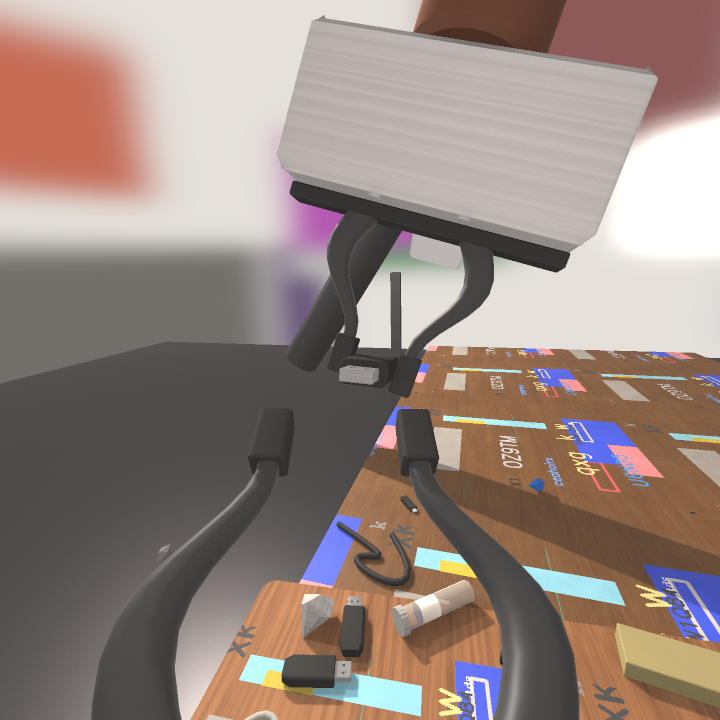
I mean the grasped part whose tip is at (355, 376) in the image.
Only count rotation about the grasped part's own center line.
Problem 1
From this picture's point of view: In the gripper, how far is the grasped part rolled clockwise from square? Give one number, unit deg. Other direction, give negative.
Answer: -14
